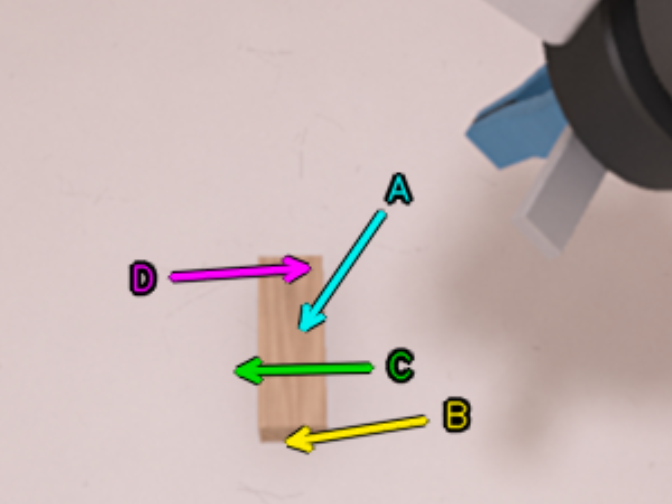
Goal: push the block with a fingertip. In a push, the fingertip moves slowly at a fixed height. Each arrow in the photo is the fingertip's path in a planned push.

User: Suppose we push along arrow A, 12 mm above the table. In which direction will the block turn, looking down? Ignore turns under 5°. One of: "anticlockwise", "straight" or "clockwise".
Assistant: anticlockwise
